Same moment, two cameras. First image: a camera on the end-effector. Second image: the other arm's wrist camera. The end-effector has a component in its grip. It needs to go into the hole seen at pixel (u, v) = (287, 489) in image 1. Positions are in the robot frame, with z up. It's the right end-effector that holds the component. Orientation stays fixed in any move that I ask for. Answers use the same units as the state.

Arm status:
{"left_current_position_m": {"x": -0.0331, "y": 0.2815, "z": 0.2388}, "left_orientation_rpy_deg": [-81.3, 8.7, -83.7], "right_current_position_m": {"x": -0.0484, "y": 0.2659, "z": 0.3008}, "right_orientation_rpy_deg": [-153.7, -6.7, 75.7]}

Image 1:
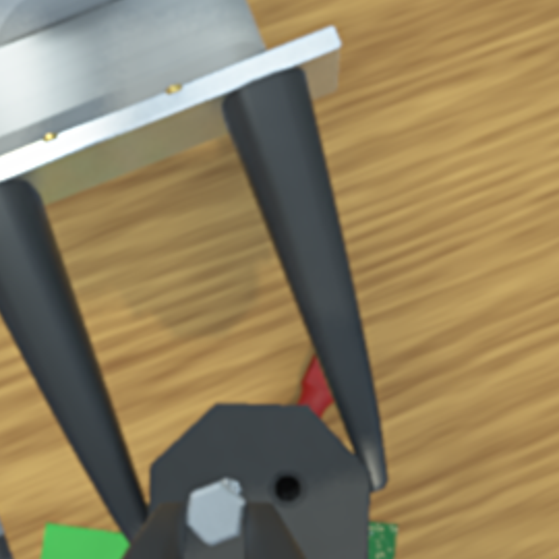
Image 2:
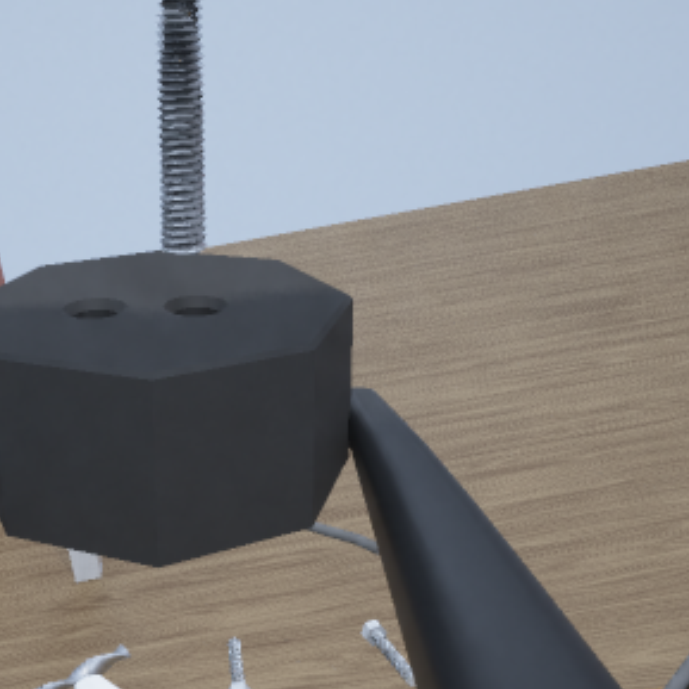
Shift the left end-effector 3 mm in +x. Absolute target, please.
{"x": -0.0301, "y": 0.2815, "z": 0.2388}

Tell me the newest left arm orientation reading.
[-81.3, 8.7, -83.7]
